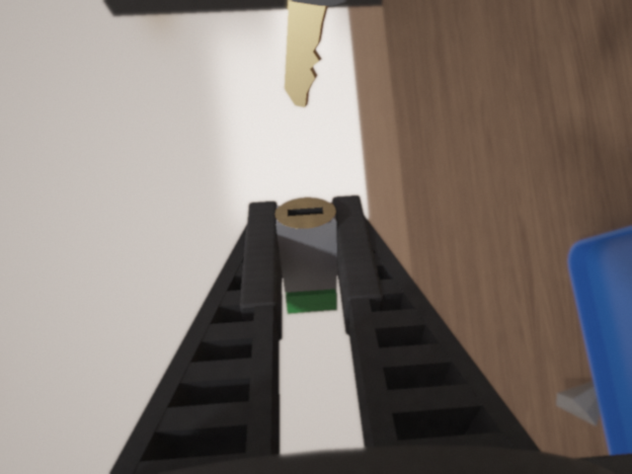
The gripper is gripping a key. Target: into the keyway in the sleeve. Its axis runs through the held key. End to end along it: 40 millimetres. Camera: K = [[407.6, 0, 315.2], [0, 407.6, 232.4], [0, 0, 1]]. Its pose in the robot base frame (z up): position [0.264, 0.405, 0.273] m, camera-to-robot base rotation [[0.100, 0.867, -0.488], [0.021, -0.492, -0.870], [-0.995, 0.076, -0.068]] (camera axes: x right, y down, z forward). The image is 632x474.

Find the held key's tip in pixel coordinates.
(301, 105)

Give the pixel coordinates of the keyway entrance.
(305, 211)

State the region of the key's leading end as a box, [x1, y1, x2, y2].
[294, 102, 308, 108]

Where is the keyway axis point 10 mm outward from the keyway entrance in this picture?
(302, 170)

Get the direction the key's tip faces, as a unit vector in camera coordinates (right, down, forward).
[-0.10, 0.81, 0.58]

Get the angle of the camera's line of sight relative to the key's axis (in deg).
72°

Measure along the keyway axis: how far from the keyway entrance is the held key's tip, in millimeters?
21 mm

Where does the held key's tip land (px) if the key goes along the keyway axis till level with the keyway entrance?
(307, 192)

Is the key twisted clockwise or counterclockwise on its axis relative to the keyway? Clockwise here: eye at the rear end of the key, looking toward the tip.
Clockwise

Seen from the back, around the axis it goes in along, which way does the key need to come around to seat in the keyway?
Counterclockwise

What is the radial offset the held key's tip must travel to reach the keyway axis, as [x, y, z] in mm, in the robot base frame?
[7.6, 3.7, 1.2]

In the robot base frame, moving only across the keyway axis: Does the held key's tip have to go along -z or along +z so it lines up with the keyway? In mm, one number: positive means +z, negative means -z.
1

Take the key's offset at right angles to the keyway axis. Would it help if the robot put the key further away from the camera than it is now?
No

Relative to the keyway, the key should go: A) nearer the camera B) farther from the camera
A

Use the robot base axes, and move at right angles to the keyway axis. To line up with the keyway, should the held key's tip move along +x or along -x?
+x

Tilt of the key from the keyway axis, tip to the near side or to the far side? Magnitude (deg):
Far side, 1°

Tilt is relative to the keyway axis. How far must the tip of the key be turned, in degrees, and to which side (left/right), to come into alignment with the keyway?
8 degrees, right
